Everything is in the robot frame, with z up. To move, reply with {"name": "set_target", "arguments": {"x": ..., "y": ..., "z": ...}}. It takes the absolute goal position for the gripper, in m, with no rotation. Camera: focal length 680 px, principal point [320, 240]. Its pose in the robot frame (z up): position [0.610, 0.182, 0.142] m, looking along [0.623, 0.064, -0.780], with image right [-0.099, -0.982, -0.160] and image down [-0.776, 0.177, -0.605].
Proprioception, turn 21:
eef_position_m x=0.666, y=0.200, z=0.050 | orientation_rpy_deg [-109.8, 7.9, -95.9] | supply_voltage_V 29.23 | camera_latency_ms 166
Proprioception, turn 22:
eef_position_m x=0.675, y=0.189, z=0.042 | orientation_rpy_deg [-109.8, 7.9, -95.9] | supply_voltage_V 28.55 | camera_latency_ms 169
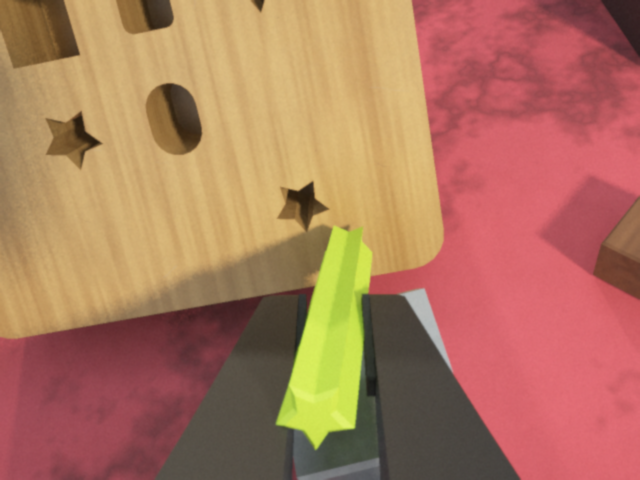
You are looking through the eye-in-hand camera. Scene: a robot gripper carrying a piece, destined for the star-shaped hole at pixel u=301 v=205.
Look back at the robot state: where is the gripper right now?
x=0.675, y=0.189, z=0.042
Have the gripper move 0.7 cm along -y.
{"name": "set_target", "arguments": {"x": 0.675, "y": 0.182, "z": 0.042}}
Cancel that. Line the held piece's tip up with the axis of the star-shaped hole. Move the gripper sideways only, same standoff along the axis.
{"name": "set_target", "arguments": {"x": 0.680, "y": 0.198, "z": 0.050}}
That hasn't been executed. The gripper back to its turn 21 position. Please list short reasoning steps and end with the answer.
Now at x=0.675, y=0.189, z=0.042
Move by x=-0.009, y=0.011, z=0.008
x: 0.675 - 0.009 = 0.666
y: 0.189 + 0.011 = 0.200
z: 0.042 + 0.008 = 0.050
So: {"name": "set_target", "arguments": {"x": 0.666, "y": 0.200, "z": 0.050}}
